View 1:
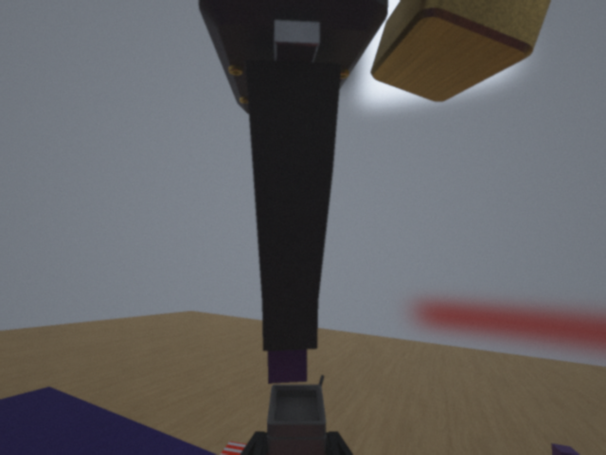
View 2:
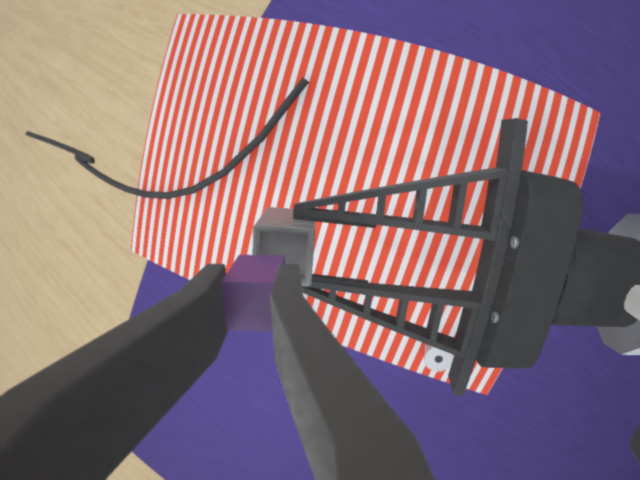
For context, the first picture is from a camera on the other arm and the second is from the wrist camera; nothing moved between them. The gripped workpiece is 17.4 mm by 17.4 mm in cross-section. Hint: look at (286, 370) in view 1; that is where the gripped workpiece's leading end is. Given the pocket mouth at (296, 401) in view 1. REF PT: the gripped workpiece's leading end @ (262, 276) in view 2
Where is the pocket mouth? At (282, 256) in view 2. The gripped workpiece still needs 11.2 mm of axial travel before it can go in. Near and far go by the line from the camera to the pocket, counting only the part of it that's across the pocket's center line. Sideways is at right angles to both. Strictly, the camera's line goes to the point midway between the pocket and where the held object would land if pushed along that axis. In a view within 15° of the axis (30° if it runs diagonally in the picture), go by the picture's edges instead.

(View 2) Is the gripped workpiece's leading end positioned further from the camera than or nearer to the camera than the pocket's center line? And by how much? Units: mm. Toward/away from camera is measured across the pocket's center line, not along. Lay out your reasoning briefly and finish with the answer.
View 2: leading end at (262, 276), pocket at (282, 256)
View 1: leading end at (286, 370), pocket at (296, 401)
Let g be the gap along the axis, d the offset away from view 2's camera, and s the offset to the right in view 2
s ≈ -4.8 mm
In view 2 it looks 9.5 mm out along the axis: 0.35 g + 0.94 d + 0.04 s = 9.5
In view 1 it looks 12.6 mm out along the axis: 0.78 g + 0.17 d - 0.6 s = 12.6
Solving: g = 11.1 mm, d = 6.2 mm
So: 6.2 mm further
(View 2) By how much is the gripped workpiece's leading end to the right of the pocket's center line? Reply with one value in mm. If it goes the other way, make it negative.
-4.8
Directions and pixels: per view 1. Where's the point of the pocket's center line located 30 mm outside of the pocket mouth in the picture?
(296, 339)
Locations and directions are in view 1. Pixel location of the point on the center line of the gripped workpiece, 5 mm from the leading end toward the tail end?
(286, 360)
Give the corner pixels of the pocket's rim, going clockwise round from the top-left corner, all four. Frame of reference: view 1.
(277, 387), (316, 387), (319, 418), (274, 418)
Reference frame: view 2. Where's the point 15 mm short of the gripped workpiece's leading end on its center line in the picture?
(256, 293)
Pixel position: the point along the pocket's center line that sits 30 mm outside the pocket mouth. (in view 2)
(273, 286)
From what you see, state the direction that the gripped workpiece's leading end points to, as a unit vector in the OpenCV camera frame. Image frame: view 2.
[0.00, -0.29, 0.96]
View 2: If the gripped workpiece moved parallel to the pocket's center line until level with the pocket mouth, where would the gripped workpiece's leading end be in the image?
(266, 266)
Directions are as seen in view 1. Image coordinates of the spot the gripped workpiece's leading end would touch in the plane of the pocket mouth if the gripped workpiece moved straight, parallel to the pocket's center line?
(286, 392)
